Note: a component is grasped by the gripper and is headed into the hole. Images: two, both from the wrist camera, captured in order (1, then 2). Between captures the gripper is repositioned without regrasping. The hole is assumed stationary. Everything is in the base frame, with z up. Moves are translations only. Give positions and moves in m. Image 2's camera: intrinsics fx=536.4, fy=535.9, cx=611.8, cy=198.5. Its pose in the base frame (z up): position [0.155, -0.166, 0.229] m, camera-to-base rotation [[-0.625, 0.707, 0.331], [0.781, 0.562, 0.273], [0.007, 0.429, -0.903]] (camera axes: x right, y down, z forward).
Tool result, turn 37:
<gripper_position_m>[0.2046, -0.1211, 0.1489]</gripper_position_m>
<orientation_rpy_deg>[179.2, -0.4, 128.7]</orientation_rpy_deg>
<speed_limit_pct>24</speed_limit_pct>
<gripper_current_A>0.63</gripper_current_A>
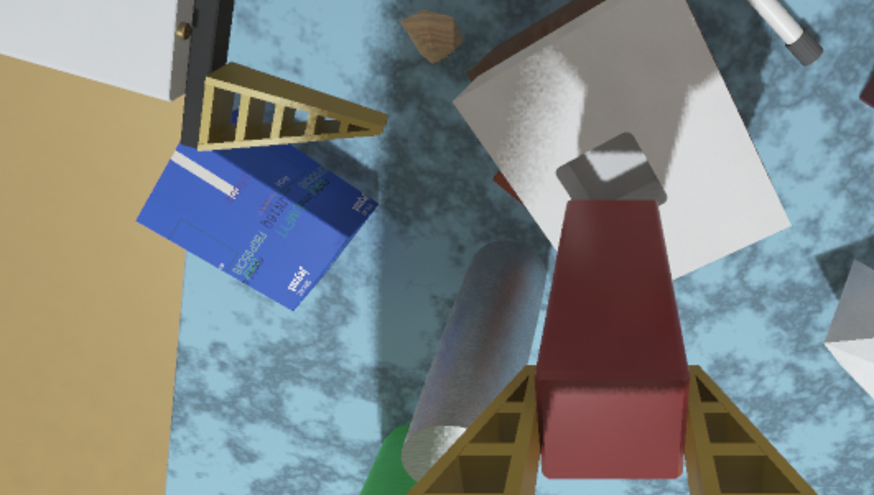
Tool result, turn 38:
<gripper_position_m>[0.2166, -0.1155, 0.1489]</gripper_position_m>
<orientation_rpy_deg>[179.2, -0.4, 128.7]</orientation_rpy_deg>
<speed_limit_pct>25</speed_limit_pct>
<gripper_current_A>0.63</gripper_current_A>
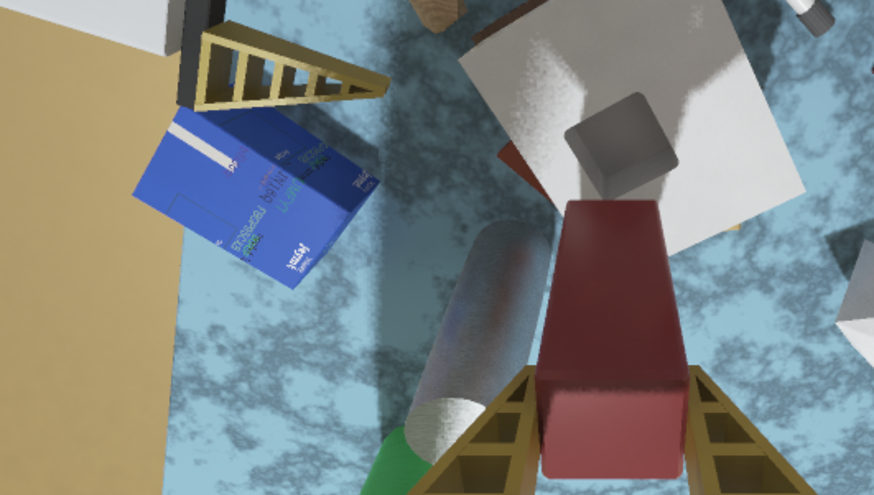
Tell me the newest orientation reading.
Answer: [179.2, -0.4, 128.7]
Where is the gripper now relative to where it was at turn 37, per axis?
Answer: [0.0120, 0.0056, 0.0000]
